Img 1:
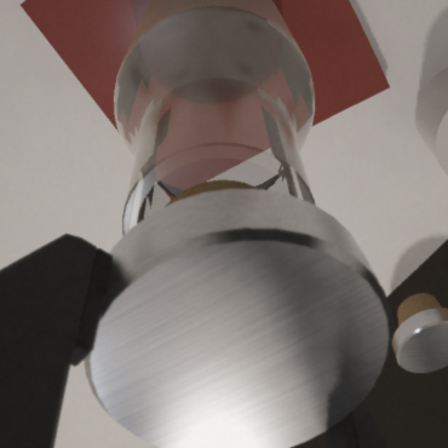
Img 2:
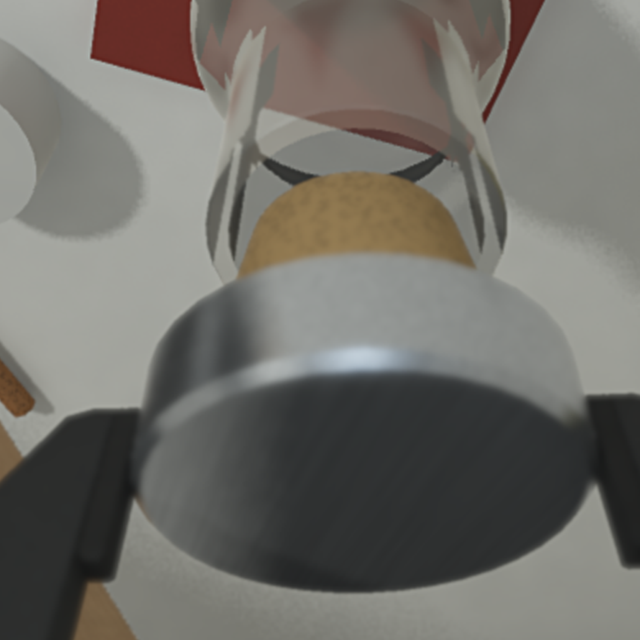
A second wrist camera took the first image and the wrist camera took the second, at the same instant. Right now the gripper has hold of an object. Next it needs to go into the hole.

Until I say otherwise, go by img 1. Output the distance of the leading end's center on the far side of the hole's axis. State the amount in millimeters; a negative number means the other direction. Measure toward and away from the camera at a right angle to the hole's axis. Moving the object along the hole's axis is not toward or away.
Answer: 0

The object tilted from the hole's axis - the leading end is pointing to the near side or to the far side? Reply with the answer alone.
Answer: far side

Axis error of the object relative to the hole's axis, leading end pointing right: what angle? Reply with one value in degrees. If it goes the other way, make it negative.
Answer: -4

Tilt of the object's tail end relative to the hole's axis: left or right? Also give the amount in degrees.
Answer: 4 deg right
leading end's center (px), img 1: (220, 242)
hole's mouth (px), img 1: (220, 232)
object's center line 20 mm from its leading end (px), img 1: (233, 315)
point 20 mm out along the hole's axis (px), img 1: (223, 311)
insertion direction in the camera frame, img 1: [-0.02, -0.62, 0.78]
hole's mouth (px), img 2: (356, 241)
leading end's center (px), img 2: (355, 253)
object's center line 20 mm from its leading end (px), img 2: (361, 398)
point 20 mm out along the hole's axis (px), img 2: (360, 365)
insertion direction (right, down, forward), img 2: [-0.01, -0.65, 0.76]
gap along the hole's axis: 3 mm
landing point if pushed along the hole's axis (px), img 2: (354, 240)
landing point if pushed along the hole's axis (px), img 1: (220, 233)

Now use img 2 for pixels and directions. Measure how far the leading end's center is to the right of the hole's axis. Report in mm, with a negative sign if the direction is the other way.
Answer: 0
